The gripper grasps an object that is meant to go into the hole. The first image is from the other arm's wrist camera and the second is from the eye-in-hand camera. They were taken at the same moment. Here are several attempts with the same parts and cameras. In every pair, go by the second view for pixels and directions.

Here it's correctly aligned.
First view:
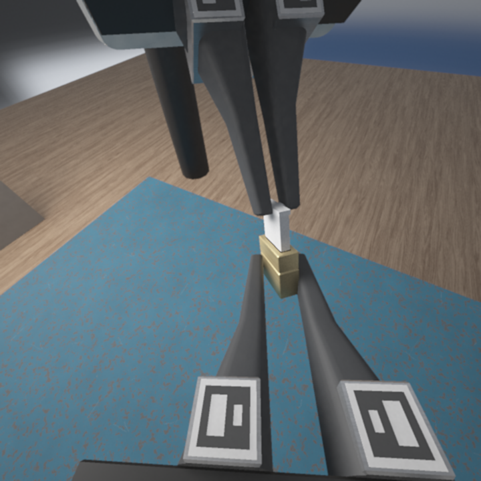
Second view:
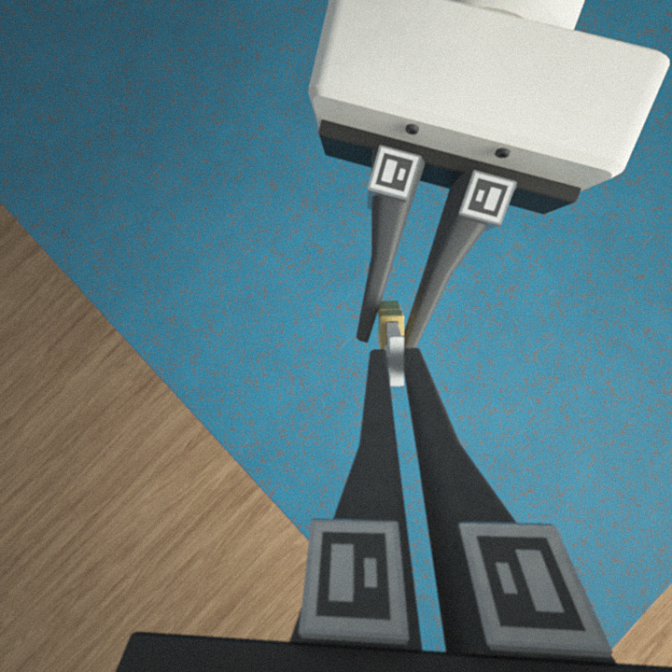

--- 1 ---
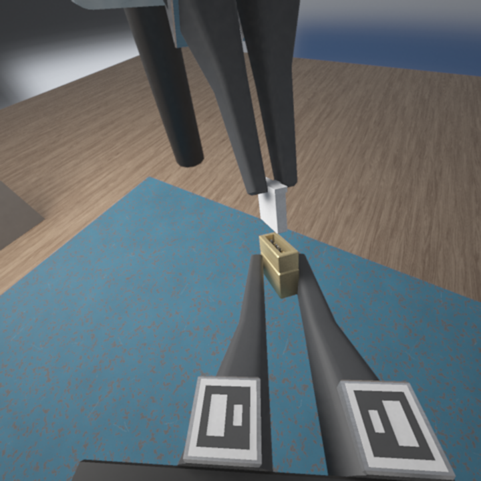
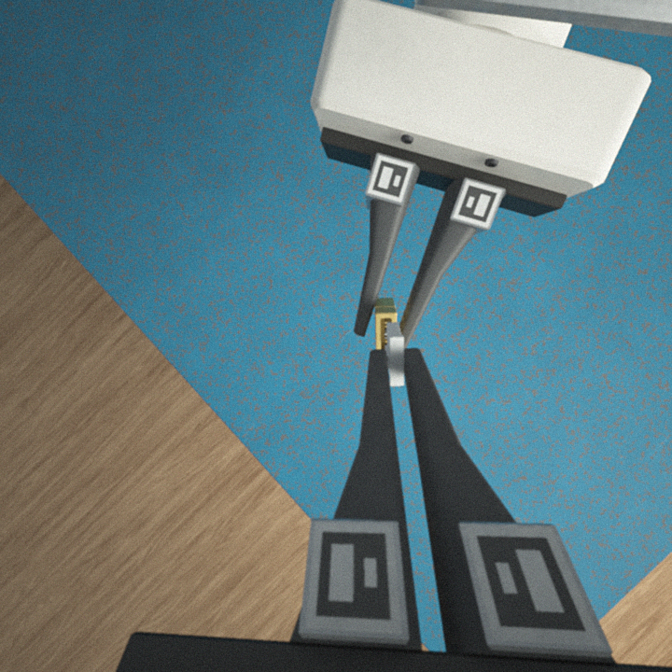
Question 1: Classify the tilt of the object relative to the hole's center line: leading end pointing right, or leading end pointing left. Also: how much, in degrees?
1.8° left

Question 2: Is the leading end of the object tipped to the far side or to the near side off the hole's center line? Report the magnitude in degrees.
2.1° to the far side

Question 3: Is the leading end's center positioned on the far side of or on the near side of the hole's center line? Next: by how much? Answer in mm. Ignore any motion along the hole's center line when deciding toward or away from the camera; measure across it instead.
2.3 mm to the near side
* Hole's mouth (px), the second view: (386, 337)

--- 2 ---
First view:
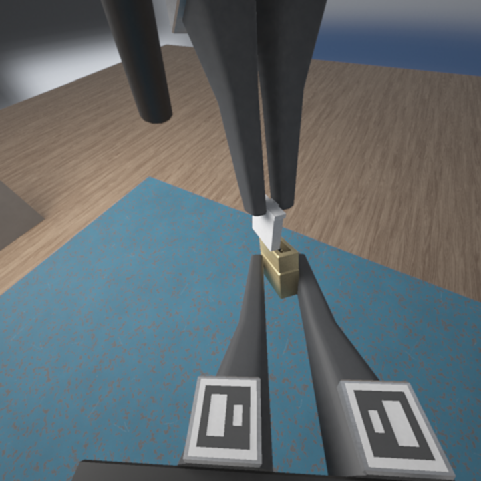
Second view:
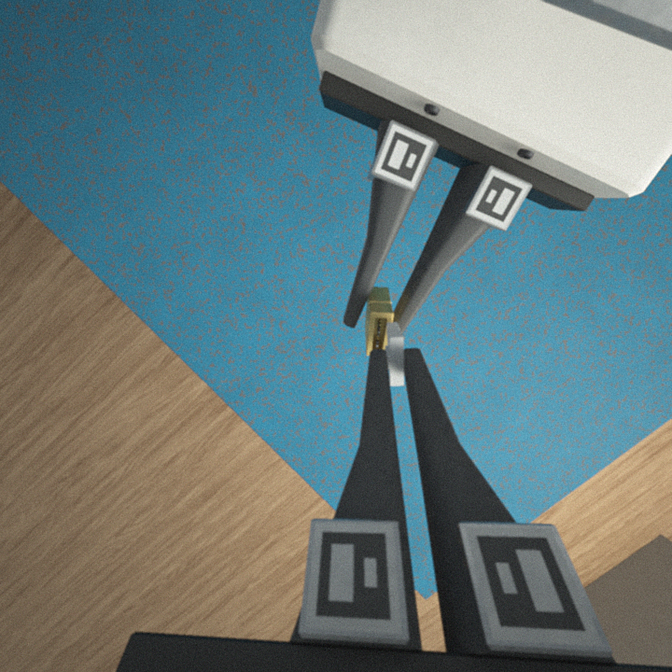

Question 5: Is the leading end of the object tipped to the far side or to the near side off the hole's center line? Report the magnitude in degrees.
15.2° to the far side

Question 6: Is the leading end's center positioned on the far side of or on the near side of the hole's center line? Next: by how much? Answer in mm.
1.7 mm to the far side
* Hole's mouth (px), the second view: (379, 336)

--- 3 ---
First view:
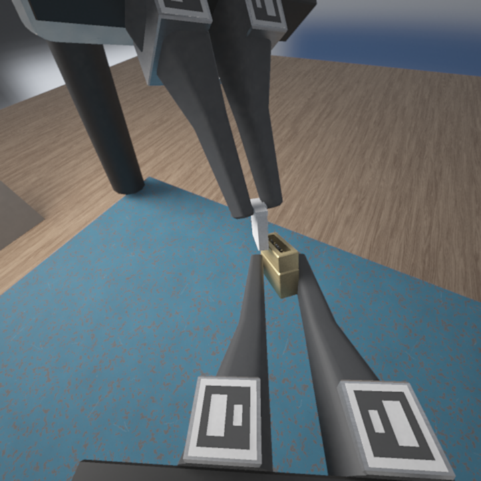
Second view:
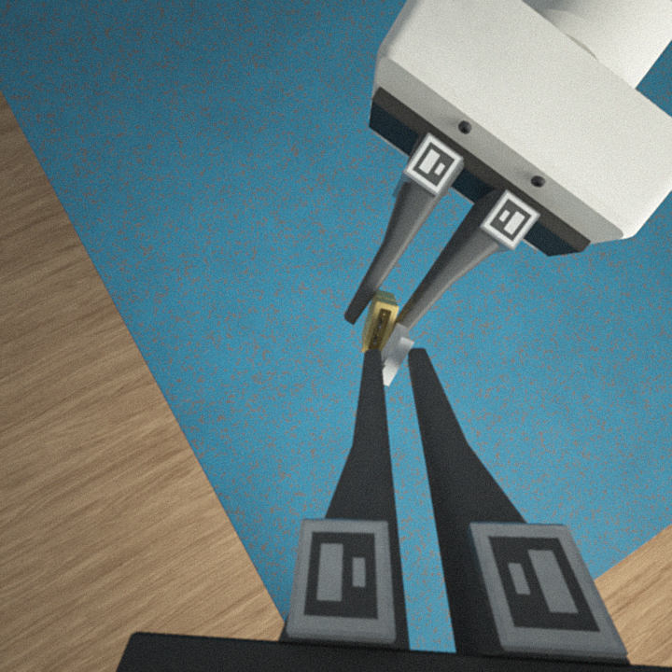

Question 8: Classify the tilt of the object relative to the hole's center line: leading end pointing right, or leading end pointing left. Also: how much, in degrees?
0.9° right

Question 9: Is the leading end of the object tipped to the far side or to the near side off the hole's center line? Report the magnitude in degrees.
1.2° to the far side

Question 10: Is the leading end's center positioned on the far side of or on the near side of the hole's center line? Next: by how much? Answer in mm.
6.8 mm to the far side
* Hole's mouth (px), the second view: (379, 330)

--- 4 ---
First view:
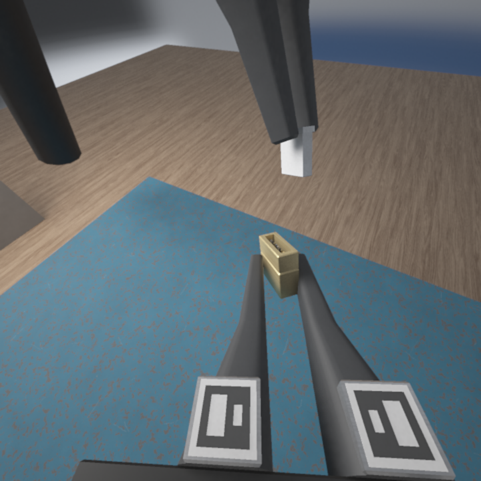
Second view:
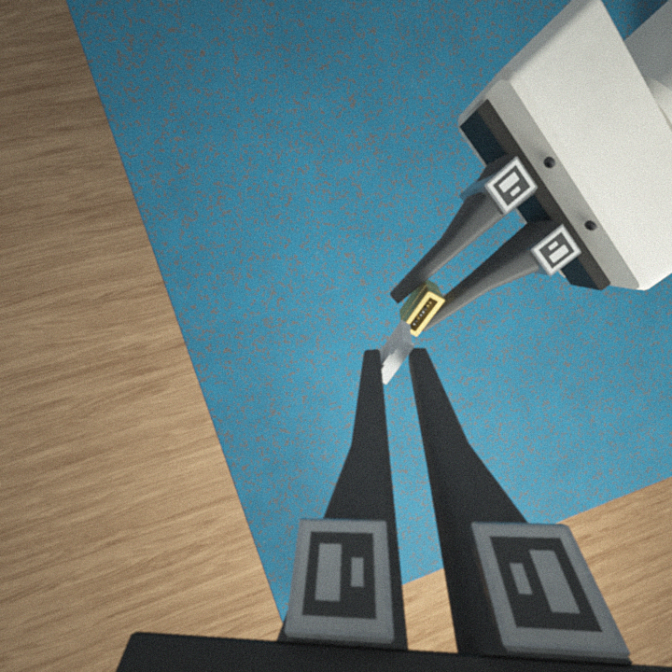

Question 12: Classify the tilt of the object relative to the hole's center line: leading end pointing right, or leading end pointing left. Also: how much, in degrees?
2.0° right

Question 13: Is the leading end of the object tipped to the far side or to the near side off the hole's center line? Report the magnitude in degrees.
0.6° to the near side

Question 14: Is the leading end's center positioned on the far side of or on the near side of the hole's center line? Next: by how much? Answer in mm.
4.5 mm to the near side
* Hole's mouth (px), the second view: (422, 314)

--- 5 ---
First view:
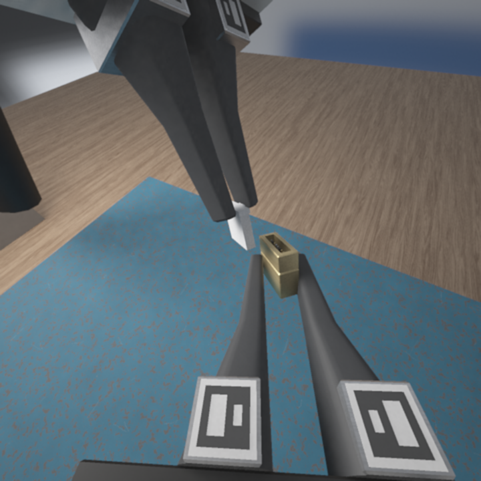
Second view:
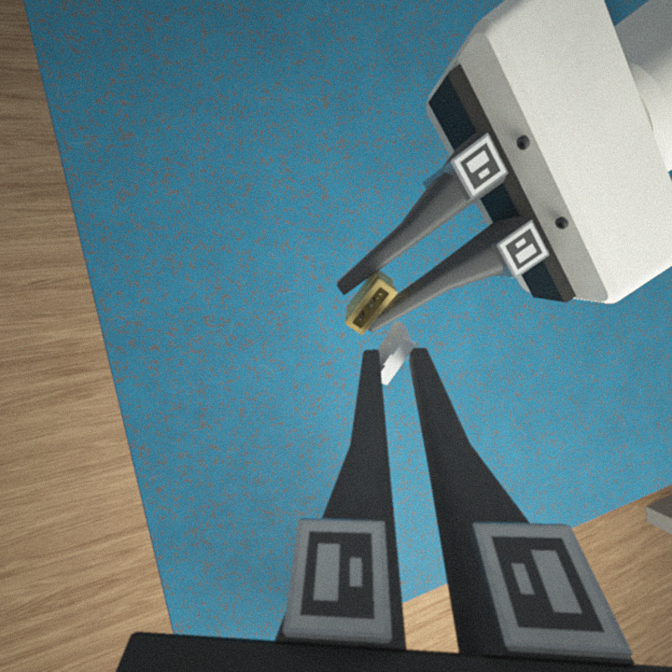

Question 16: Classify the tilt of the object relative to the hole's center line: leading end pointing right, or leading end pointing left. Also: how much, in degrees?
1.4° left

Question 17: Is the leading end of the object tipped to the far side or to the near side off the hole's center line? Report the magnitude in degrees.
4.1° to the near side

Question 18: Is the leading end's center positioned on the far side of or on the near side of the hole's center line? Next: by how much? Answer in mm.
15.2 mm to the far side
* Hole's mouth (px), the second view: (370, 308)
